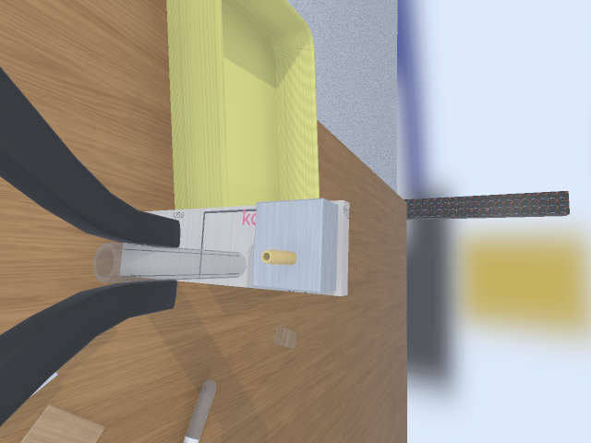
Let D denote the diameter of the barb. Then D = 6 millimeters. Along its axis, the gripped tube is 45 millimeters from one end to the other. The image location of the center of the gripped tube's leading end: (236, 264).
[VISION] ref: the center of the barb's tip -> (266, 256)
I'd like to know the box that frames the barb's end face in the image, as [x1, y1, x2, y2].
[261, 250, 271, 262]

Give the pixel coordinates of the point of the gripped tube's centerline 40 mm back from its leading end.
(126, 262)

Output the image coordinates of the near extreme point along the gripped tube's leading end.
(246, 265)

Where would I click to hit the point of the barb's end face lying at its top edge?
(266, 250)

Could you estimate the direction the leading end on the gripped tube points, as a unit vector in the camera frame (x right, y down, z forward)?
[0.48, 0.13, 0.87]

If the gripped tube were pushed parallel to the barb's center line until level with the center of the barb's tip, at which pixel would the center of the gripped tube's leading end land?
(262, 265)

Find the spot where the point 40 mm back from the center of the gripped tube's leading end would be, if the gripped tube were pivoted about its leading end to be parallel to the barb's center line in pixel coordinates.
(126, 262)

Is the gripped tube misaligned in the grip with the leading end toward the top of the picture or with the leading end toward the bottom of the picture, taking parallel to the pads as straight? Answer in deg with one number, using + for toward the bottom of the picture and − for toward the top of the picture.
0

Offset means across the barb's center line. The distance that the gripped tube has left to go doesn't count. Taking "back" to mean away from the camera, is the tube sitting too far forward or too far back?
too far back

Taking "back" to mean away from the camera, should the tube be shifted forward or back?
forward

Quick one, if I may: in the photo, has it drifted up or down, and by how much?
Down, 3 mm
